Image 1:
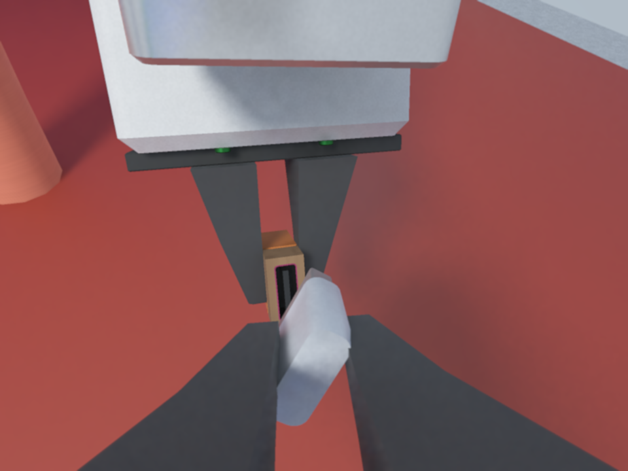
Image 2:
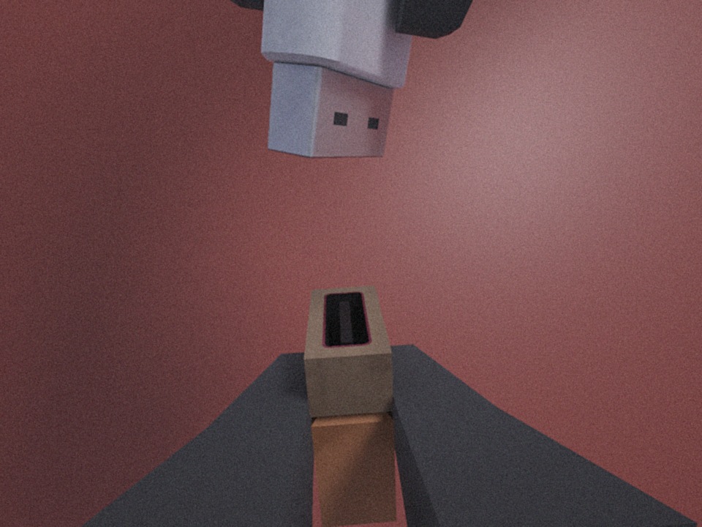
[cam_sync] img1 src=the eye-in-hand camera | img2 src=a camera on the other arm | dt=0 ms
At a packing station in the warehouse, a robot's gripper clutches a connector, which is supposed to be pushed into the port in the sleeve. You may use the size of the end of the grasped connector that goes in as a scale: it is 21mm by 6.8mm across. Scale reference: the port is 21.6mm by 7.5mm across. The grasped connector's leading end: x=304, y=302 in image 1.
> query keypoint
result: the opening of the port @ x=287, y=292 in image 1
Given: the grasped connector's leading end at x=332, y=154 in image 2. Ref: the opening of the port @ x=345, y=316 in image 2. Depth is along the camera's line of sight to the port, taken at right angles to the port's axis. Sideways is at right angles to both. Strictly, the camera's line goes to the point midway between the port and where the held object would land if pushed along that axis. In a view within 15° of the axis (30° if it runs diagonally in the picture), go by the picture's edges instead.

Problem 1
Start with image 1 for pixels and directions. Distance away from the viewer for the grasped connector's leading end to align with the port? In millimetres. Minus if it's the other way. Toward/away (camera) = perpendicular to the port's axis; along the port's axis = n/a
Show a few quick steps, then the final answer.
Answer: Image 1: leading end at x=304, y=302, port at x=287, y=292
Image 2: leading end at x=332, y=154, port at x=345, y=316
Let g be the gap along the axis, d the offset away from image 1's camera, and s the offset to the right in image 1
s ≈ 3.5 mm
In image 1 it looks 4.4 mm out along the axis: 0.44 g + 0.9 d - 0.03 s = 4.4
In image 2 it looks 22.8 mm out along the axis: 0.89 g + 0.42 d - 0.14 s = 22.8
Solving: g = 30.9 mm, d = -10.1 mm
Answer: 10.1
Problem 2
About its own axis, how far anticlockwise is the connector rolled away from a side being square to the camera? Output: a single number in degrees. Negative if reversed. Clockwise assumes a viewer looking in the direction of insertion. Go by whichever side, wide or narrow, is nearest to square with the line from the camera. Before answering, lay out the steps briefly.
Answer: Across its leading end, its midline runs from x=293, y=297 to x=314, y=307
Square to the camera, that would run from x=292, y=302 to x=315, y=301
So it's rolled about 31° clockwise
Answer: -31
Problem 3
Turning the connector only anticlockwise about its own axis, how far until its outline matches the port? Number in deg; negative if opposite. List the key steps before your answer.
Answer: Across its leading end, its midline runs from x=293, y=297 to x=314, y=307
Matched to the port, that would run from x=292, y=303 to x=315, y=301
So it's rolled about 32° clockwise
Answer: 32
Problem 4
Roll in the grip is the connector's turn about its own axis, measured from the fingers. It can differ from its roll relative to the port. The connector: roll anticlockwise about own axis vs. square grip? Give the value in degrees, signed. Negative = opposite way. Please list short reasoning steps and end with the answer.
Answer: Across its leading end, its midline runs from x=293, y=297 to x=314, y=307
Square in the fingers, that would run from x=292, y=303 to x=315, y=301
So it's rolled about 32° clockwise
Answer: -32
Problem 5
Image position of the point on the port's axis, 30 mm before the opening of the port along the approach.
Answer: x=304, y=333
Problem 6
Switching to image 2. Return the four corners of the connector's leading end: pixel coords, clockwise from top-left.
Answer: x=264, y=149, x=347, y=150, x=384, y=157, x=310, y=158
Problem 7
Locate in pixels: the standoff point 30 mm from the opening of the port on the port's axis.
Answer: x=334, y=153
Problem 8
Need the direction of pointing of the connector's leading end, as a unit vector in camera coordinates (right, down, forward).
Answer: [-0.13, 0.94, 0.32]
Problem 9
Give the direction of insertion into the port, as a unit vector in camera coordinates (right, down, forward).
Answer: [0.06, 0.94, 0.33]
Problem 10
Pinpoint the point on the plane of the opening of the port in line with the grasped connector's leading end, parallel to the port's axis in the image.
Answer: x=345, y=345
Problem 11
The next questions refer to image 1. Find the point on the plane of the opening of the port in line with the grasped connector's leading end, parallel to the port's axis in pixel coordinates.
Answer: x=286, y=265
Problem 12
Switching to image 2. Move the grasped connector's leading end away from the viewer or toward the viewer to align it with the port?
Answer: Away
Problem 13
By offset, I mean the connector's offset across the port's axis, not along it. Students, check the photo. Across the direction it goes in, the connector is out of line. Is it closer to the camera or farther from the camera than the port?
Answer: Closer
